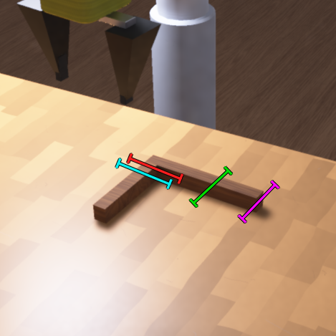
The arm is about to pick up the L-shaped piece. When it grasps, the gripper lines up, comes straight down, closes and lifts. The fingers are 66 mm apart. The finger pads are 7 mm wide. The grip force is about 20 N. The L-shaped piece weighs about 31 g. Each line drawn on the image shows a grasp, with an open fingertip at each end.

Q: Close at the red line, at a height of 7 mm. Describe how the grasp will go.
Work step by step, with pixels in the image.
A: Open fingertips: (129, 158) and (180, 178)
Way in: a finger hits the L-shaped piece at (178, 172).
Answer: A finger hits the L-shaped piece on the way in.
